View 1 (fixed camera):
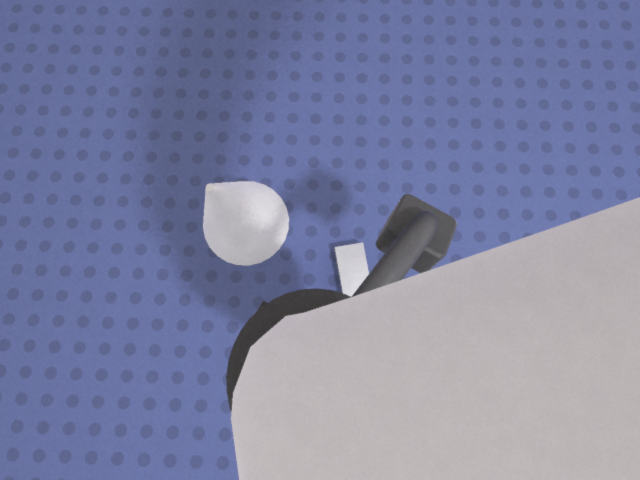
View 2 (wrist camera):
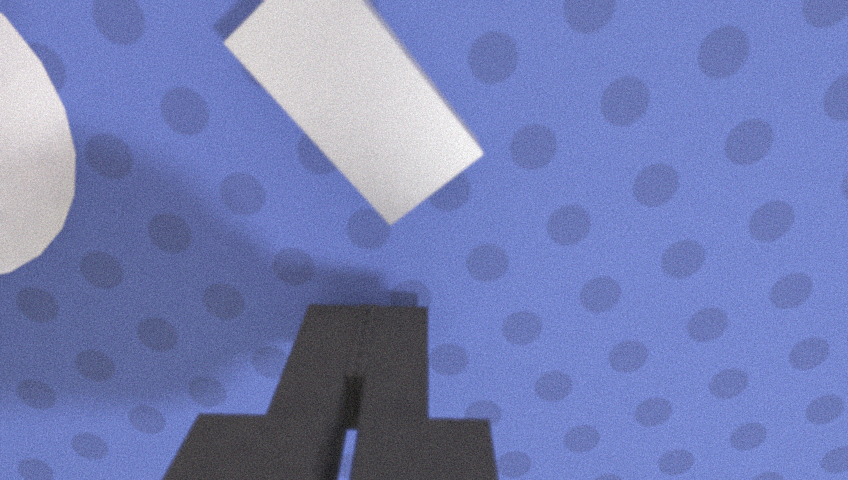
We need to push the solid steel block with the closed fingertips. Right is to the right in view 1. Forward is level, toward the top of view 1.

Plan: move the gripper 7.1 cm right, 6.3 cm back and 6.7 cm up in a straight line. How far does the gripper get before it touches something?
All the way
